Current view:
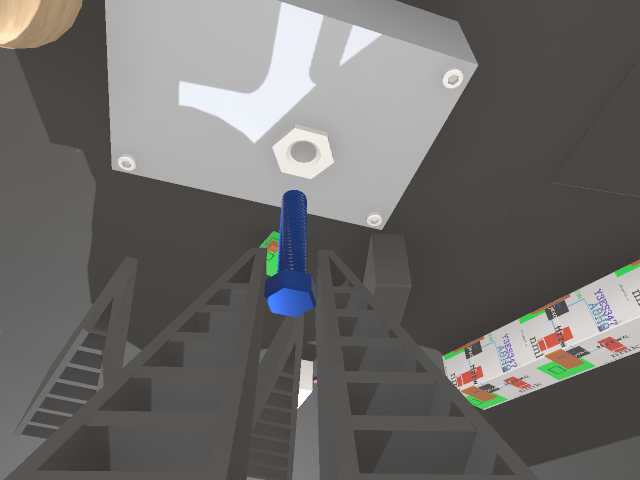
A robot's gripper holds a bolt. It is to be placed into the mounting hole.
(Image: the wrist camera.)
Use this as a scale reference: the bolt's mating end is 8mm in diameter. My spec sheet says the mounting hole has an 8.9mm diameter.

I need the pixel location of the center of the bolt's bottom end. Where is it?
x=294, y=198
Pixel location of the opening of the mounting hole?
x=303, y=154
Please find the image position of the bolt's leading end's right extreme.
x=306, y=199
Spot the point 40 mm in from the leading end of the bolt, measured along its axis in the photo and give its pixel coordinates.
x=290, y=301
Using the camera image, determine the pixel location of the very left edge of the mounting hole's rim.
x=290, y=153
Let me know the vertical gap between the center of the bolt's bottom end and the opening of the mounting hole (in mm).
18 mm
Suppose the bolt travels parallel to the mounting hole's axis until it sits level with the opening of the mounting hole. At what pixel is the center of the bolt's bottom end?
x=296, y=163
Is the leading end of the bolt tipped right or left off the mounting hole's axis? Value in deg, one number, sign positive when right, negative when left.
-1.2
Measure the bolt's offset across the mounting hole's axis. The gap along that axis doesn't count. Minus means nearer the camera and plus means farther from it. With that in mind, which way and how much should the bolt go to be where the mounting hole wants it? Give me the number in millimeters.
-4 mm
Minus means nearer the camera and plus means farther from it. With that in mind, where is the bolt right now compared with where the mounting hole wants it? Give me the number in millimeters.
+4 mm
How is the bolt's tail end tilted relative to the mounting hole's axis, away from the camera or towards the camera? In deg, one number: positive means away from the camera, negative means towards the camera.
-1.9
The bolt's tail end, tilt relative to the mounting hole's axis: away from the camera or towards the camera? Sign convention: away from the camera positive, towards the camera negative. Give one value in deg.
-1.9
